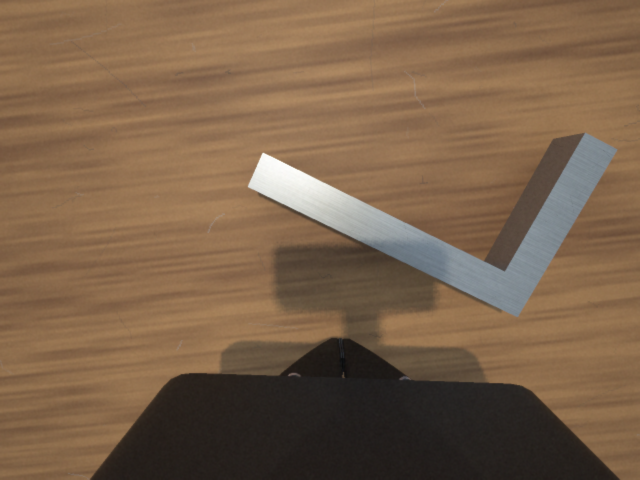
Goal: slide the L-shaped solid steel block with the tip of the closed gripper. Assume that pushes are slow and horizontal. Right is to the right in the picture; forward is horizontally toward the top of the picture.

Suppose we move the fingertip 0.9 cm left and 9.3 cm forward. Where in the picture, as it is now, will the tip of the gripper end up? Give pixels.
(320, 135)

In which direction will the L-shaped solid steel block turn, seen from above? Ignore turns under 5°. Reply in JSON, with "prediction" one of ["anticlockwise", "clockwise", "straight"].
{"prediction": "clockwise"}

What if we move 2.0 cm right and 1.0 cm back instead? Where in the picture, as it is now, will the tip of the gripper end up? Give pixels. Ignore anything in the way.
(384, 366)

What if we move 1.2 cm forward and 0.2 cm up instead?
(340, 323)
